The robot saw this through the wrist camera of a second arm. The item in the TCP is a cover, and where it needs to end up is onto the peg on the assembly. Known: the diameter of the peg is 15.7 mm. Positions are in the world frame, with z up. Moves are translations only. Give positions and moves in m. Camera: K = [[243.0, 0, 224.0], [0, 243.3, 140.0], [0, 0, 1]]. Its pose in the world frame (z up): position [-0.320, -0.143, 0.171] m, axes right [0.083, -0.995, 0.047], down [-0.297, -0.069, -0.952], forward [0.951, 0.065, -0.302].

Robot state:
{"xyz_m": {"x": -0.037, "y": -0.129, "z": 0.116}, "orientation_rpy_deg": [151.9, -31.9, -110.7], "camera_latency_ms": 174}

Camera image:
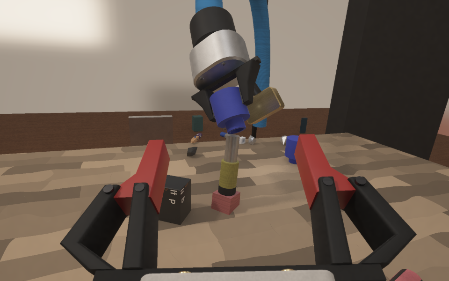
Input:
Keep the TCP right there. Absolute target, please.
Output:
{"x": -0.037, "y": -0.129, "z": 0.116}
